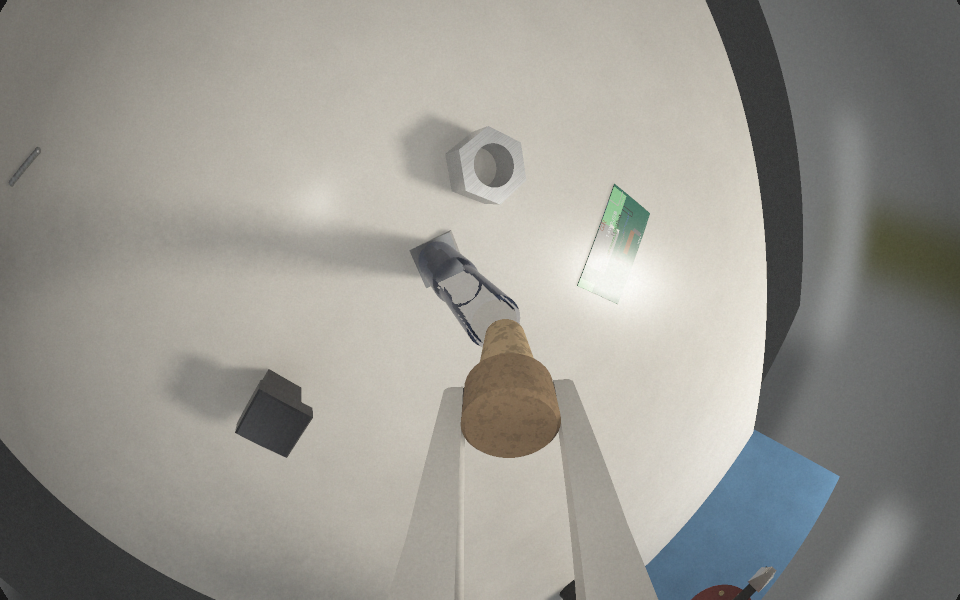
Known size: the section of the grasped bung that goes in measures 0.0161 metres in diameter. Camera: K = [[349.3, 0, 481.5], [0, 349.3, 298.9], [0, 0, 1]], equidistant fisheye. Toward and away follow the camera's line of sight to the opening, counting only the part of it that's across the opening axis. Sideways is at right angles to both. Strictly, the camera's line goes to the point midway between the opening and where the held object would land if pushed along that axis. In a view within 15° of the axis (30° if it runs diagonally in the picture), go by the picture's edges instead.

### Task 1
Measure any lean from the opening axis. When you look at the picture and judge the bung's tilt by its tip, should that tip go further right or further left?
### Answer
The tip should go further left.
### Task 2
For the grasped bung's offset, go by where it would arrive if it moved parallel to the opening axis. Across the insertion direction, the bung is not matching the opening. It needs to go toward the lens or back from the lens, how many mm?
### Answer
Toward the lens, 1 mm.
